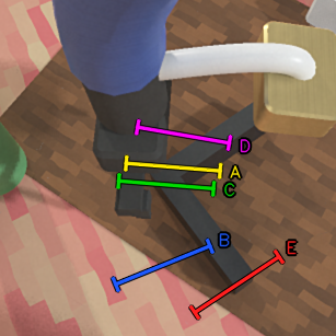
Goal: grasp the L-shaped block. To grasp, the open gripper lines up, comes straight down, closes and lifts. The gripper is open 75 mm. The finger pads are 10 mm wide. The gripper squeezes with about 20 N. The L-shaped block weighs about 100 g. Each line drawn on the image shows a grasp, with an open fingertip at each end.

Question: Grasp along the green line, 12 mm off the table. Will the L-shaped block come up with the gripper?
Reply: Yes
